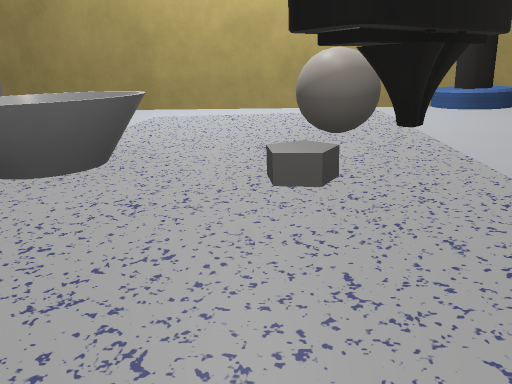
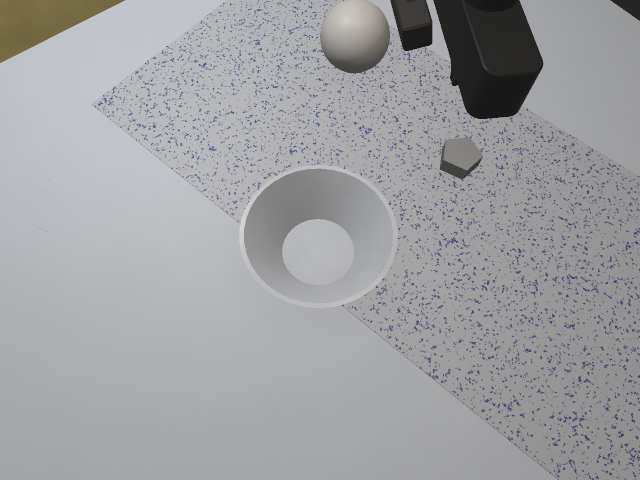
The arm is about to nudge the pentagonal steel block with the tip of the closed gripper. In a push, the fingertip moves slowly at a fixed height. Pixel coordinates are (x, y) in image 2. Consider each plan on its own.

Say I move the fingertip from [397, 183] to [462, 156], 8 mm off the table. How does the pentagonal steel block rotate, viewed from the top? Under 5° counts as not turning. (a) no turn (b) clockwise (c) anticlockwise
a

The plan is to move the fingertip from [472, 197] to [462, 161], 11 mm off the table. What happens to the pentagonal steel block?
It slides along with almost no turn.

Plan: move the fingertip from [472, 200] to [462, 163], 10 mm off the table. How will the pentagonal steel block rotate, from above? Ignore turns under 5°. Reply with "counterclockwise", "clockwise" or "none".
none
